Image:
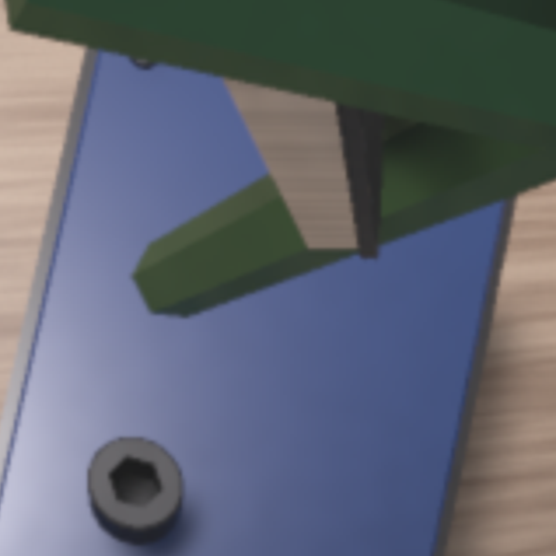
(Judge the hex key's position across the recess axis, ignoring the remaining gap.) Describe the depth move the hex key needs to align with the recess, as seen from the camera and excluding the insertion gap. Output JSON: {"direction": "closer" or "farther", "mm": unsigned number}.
{"direction": "closer", "mm": 1}
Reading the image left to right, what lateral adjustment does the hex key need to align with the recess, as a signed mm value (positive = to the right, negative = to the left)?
-2 mm
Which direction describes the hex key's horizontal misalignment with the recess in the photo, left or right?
Right
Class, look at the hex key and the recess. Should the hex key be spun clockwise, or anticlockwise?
clockwise
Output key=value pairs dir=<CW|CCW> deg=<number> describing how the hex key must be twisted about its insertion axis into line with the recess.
dir=CW deg=15.0
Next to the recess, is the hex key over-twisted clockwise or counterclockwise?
counterclockwise
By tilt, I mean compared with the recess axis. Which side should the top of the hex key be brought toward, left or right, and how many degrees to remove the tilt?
Left, 14.4°
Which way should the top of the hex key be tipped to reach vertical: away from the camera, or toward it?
away
